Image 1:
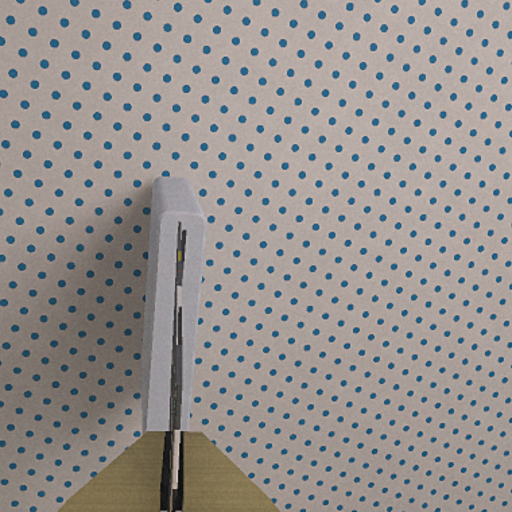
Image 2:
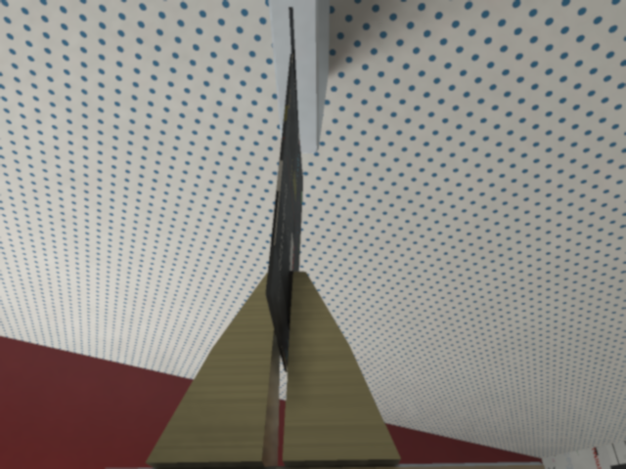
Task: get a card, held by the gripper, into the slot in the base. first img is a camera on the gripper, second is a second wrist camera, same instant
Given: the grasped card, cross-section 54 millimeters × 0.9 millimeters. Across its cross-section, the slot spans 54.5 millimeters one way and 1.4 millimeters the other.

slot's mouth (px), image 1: (178, 308)
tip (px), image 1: (175, 306)
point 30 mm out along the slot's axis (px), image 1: (186, 353)
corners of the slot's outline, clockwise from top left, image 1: (182, 232), (186, 232), (174, 379), (170, 379)
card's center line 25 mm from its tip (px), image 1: (174, 346)
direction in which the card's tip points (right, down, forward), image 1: [-0.09, -0.21, 0.97]
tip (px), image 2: (297, 125)
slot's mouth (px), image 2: (294, 84)
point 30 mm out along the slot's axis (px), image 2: (283, 135)
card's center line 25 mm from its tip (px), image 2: (294, 173)
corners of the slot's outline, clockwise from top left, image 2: (288, 9), (293, 9), (299, 141), (296, 141)
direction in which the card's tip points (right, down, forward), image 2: [0.02, -0.77, 0.64]
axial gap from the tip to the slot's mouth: 1.49 cm
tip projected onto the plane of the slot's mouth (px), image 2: (302, 101)
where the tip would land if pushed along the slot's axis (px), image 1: (172, 287)
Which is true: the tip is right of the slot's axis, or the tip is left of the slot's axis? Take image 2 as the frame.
right
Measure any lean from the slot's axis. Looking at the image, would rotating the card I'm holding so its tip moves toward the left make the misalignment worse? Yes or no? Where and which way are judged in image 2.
Yes
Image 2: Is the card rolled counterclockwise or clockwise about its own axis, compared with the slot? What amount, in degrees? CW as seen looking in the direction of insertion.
2° counterclockwise
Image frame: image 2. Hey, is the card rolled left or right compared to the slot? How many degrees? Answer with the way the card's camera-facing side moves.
2° left
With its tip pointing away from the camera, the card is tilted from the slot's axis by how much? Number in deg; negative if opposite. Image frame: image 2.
1
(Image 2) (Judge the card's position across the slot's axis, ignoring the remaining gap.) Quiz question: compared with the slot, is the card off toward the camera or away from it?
Away from it
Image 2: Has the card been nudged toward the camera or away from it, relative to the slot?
Away from it
